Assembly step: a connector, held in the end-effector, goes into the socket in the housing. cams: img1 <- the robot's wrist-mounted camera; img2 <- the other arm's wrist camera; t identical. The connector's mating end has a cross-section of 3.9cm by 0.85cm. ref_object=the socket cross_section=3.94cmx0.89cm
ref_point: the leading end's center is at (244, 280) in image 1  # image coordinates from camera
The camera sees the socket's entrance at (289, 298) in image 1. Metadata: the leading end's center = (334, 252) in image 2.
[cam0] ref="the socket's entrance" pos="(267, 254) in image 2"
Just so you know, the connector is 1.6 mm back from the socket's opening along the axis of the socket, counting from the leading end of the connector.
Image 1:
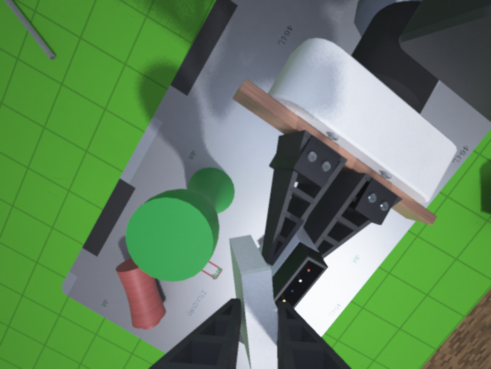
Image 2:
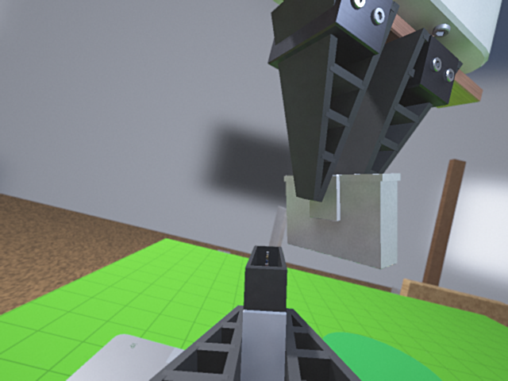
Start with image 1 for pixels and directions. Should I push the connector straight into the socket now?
Not yet. Swing the connector's back end 7° to the left, pivoting on its leading end. Twist it 38° clockwise, as seen from its back end. Shift the connector 16.1 mm to the right and 16.4 mm away from the viewer. Then push it straight in.
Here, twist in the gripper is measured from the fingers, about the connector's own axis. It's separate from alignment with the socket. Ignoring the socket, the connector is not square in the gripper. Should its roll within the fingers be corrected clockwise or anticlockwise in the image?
Clockwise
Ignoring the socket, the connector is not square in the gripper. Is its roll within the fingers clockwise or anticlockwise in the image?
Anticlockwise
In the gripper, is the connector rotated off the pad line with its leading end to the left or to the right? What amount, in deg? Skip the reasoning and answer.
16° left
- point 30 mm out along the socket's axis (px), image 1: (312, 363)
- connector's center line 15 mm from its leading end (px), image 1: (252, 304)
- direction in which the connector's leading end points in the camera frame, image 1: [-0.21, -0.25, 0.95]
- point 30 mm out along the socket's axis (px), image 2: (270, 168)
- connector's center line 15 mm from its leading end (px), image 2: (334, 208)
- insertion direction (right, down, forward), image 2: [-0.04, 1.00, -0.06]
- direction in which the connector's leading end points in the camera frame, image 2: [0.03, 1.00, 0.05]
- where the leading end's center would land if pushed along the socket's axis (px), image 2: (334, 257)
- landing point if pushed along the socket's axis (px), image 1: (243, 277)
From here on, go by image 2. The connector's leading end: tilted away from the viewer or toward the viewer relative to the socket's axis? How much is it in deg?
7° away
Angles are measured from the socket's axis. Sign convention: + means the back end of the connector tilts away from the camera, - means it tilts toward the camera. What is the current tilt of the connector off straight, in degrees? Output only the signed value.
-7
